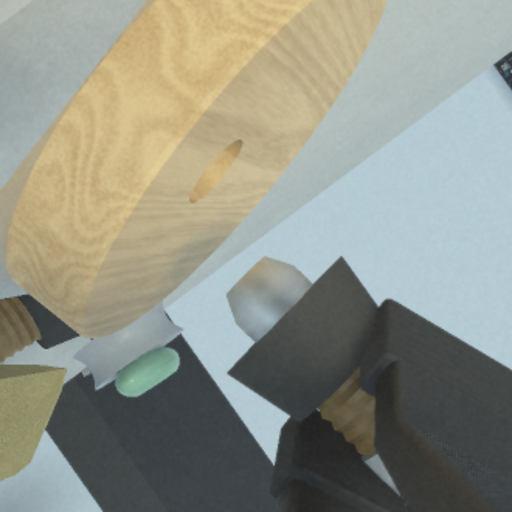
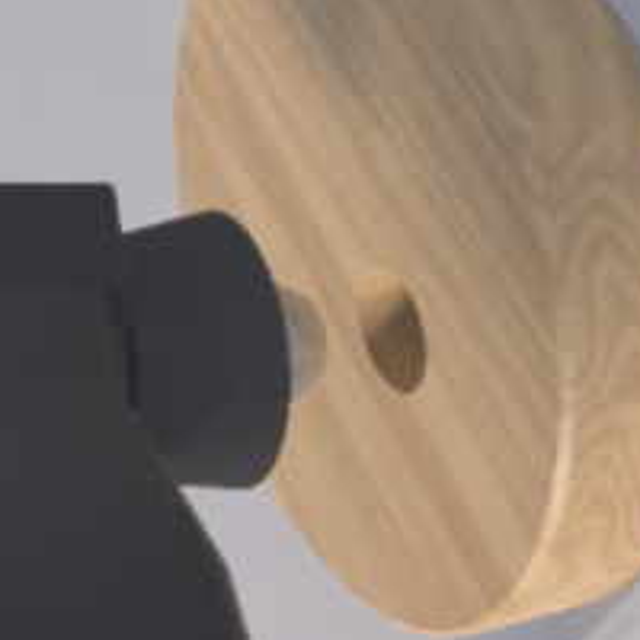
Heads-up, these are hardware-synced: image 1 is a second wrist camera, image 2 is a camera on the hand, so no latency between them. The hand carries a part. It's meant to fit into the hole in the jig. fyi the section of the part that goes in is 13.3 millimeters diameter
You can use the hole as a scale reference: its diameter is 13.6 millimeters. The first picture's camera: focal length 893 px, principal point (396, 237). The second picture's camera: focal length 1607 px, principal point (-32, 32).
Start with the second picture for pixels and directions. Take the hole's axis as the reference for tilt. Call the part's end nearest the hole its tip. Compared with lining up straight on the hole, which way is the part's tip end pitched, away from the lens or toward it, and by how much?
Away from the lens, 3.9°
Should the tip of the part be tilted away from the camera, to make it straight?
No
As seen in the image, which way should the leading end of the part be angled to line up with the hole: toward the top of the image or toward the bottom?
top
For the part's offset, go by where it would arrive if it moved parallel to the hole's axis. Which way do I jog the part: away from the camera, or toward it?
away
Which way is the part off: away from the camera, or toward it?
toward
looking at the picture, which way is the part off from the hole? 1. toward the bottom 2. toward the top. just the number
2
